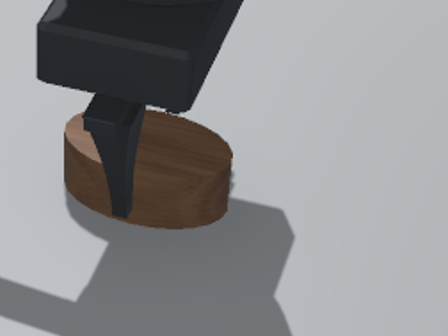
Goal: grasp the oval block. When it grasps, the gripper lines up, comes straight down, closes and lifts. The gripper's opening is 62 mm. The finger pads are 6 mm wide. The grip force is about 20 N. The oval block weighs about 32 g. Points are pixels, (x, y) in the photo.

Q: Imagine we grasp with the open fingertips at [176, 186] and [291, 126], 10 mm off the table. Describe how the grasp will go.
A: A finger hits the oval block on the way in.
